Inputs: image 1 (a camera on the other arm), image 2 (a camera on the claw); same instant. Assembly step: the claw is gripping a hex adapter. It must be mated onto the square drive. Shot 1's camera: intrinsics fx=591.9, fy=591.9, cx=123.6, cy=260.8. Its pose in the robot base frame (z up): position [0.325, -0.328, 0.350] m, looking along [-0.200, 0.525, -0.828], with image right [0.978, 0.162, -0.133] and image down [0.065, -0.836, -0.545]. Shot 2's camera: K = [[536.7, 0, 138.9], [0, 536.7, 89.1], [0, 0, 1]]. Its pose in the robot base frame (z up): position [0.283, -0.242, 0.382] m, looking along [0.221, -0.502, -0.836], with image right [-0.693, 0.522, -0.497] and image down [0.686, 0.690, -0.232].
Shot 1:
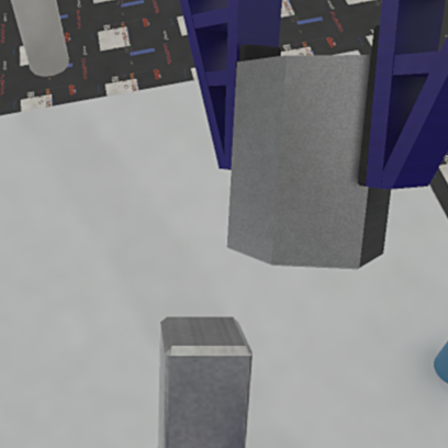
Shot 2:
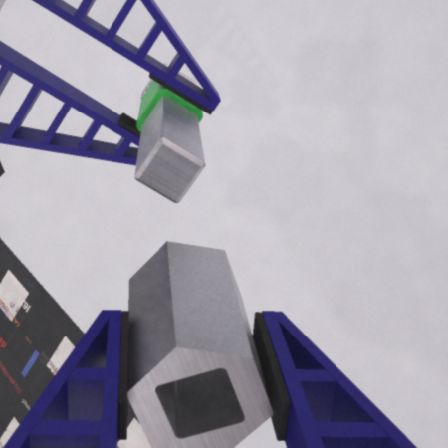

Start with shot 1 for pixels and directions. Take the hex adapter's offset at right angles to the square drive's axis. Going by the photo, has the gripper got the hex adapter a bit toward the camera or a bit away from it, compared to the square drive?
A bit away from the camera, 20.8 mm.

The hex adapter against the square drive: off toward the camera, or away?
away

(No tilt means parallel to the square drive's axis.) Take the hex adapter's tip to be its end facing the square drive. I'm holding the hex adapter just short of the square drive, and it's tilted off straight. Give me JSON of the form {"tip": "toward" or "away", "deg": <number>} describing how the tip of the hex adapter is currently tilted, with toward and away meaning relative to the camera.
{"tip": "toward", "deg": 4}

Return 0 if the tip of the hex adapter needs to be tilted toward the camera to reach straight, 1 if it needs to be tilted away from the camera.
1
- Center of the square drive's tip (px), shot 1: (204, 330)
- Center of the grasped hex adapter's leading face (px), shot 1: (303, 251)
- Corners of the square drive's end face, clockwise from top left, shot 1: (166, 316), (233, 316), (246, 346), (171, 346)
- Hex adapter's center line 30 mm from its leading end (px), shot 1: (319, 73)
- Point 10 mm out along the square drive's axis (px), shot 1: (207, 268)
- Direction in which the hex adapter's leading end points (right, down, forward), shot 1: [-0.01, 0.97, 0.24]
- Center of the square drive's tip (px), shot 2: (169, 173)
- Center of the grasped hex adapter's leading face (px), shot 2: (185, 286)
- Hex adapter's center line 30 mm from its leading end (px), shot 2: (199, 396)
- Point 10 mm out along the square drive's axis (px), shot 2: (169, 191)
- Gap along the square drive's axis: 7.4 mm
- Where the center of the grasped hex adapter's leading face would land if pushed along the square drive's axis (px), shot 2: (184, 268)
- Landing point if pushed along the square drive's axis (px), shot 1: (299, 291)

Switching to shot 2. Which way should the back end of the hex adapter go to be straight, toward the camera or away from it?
Toward the camera, by 3°.

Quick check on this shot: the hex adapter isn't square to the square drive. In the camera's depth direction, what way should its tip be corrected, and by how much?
Away from the camera, 3°
